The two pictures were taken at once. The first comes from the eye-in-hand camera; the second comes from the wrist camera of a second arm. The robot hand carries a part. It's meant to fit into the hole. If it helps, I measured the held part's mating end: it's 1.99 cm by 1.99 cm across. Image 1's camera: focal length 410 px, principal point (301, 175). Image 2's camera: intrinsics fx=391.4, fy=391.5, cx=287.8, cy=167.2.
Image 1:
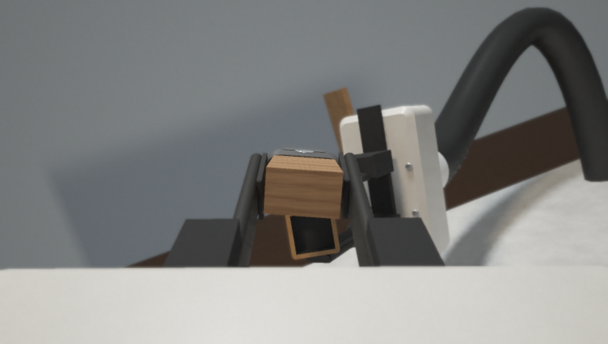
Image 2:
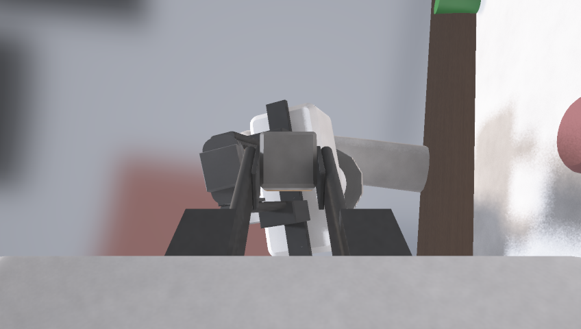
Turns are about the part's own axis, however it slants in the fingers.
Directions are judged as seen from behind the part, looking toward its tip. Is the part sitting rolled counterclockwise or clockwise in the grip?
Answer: Clockwise
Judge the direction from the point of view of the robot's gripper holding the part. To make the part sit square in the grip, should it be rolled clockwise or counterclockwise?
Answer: Counterclockwise
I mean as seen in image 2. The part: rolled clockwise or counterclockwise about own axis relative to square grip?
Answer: Counterclockwise
